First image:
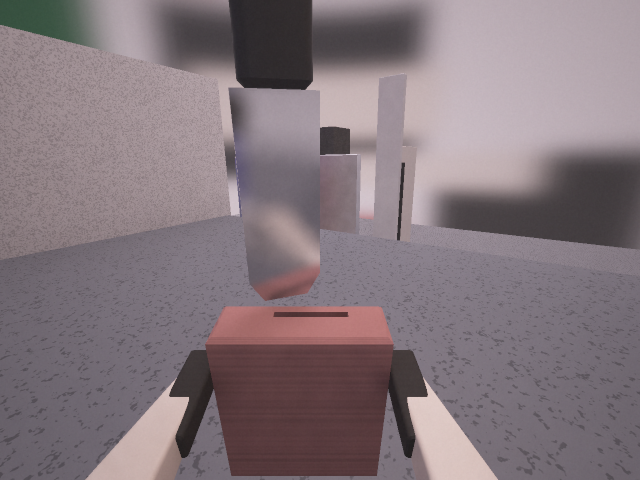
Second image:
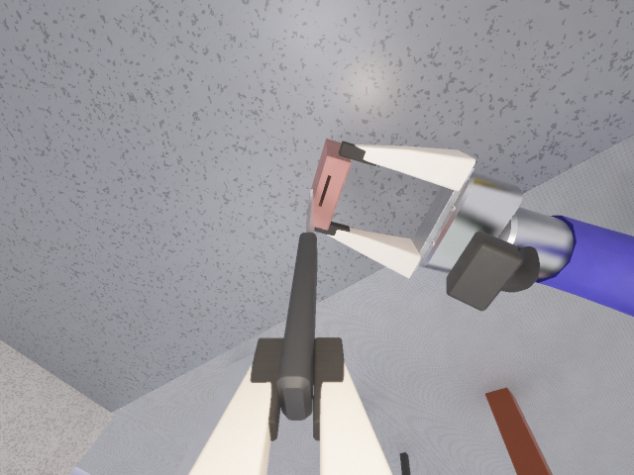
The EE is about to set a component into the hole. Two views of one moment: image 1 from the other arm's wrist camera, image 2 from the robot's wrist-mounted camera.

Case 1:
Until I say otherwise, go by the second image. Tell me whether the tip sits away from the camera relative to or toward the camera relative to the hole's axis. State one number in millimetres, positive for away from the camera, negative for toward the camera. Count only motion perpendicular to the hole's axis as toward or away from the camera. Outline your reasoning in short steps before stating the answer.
The second image: tip at [312, 201], hole at [324, 191]
The first image: tip at [286, 296], hole at [310, 314]
Let g be the gap along the axis, d the offset away from the second image's camera, and s the offset to the right in the second image
s ≈ -8.7 mm
In the second image it looks 7.1 mm out along the axis: 0.35 g + 0.94 d + 0.05 s = 7.1
In the first image it looks 6.5 mm out along the axis: 0.79 g - 0.13 d - 0.59 s = 6.5
Solving: g = 2.9 mm, d = 6.9 mm
=> 6.9
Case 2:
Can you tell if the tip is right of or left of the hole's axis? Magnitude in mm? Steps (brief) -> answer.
Tip at [312, 201], hole at [324, 191]
Gap along the axis ≈ 2.9 mm
Pushed straight in, it lands at [313, 199]
Its miss has a component of 11.3 px left
Scale that way ≈ 1.3 px/mm
Offset = 11.3 / 1.3 = 8.7 mm
=> Left, 8.7 mm
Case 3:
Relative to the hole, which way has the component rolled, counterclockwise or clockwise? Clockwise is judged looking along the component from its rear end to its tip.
Counterclockwise
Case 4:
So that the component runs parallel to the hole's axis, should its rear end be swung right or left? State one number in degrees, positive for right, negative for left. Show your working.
Tip at [312, 201]
50 mm back along its center line: [310, 232]
If it were straight, that would be at [310, 232]
The difference has a component of 0.4 px left
At about 1.63 px/mm, that's 0.4 / 1.63 = 0.2 mm
Its rear end leans asin(0.2 / 50) = 0° that way
=> 0
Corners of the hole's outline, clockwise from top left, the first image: [274, 312], [347, 312], [348, 316], [273, 316]
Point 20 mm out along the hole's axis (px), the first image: [310, 262]
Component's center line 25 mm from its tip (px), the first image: [283, 232]
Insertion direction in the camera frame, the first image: [0.00, 0.92, 0.39]
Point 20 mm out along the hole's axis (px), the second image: [324, 201]
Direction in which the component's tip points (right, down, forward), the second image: [0.02, -0.49, 0.87]
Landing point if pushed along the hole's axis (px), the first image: [286, 303]
